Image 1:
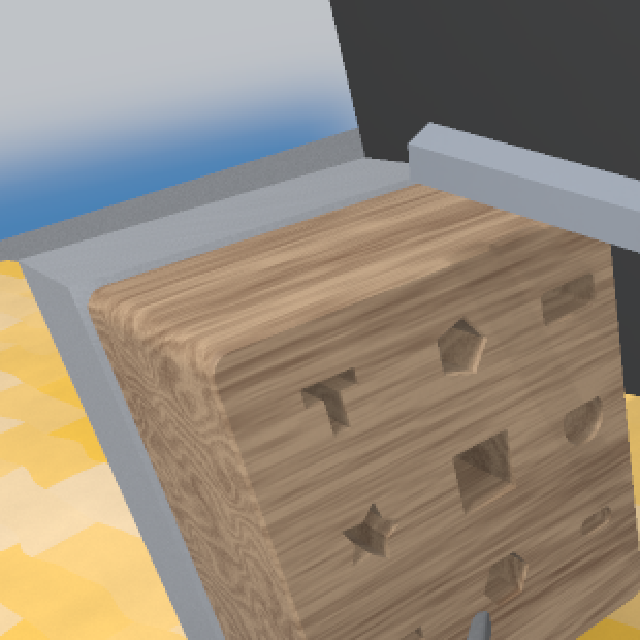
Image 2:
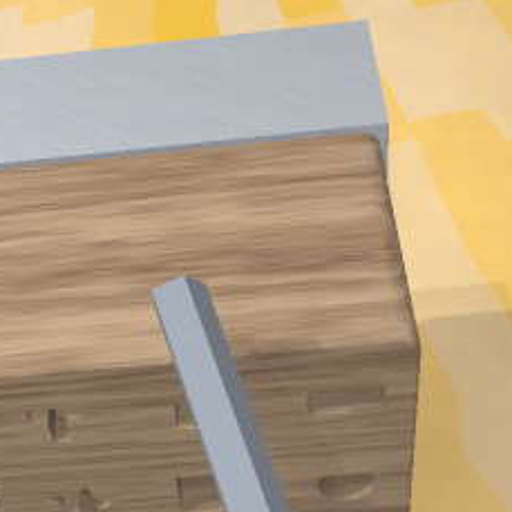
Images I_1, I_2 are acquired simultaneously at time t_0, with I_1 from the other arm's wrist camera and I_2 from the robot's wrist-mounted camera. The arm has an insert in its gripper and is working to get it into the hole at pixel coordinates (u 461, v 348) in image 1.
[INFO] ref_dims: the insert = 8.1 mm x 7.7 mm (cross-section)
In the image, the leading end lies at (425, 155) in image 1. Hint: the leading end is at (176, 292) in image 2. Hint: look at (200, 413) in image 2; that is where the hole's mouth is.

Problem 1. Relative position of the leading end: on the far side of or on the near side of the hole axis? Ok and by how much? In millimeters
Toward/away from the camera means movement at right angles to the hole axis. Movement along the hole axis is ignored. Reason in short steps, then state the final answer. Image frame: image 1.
Image 1: leading end at (425, 155), hole at (461, 348)
Image 2: leading end at (176, 292), hole at (200, 413)
Let g be the gap along the axis, d the offset away from image 1's camera, and s the offset downward in image 1
s ≈ -25.6 mm
In image 1 it looks -13.1 mm out along the axis: 0.63 g + 0.77 d + 0.11 s = -13.1
In image 2 it looks -2.6 mm across the axis (right is positive): 0.91 d - 0.42 s = -2.6
Solving: g = 1.6 mm, d = -14.7 mm
Final answer: near side, 14.7 mm

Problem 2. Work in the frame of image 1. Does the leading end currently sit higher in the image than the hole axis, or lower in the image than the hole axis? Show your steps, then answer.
Leading end at (425, 155), hole at (461, 348)
Gap along the axis ≈ 1.4 mm
Pushed straight in, it lands at (419, 154)
Its miss has a component of 178.4 px toward the top of the picture
Scale that way ≈ 6.97 px/mm
Offset = 178.4 / 6.97 = 25.6 mm
Final answer: higher

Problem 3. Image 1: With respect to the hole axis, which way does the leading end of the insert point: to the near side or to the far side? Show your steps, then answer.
If it were straight, the insert would be seen about 35° from end-on
It's seen about 53° from end-on
Its tail end leans 53 - 35 = 18° to the far side, so its leading end points to the near side
Final answer: near side

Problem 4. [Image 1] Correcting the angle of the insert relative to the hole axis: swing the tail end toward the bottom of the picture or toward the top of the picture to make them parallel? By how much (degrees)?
up, 5 degrees
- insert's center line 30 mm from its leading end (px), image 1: (613, 211)
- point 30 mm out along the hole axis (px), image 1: (597, 395)
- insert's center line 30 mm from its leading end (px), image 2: (243, 479)
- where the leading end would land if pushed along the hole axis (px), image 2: (176, 285)

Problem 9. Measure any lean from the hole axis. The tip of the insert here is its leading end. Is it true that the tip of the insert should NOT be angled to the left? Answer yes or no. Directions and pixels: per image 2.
yes
